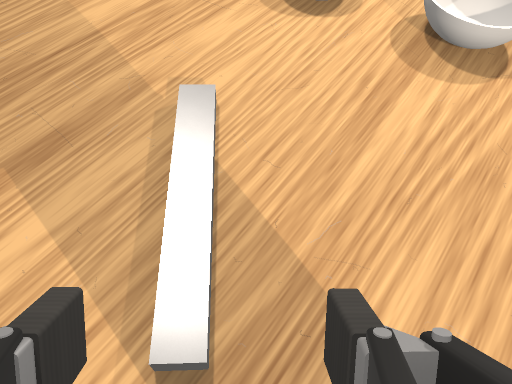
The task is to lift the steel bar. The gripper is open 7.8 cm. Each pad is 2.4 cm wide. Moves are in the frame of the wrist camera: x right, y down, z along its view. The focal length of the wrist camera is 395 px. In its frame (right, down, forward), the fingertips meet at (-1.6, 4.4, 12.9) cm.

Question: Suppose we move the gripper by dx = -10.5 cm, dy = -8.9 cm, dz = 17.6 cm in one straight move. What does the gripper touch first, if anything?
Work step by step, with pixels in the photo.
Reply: Path of the gripper's tip: (206, 325) to (99, 133)
Height above the table: 10.4 cm to 0.6 cm
After 17.7 cm, a finger hits the steel bar at (170, 172).
Answer: The steel bar
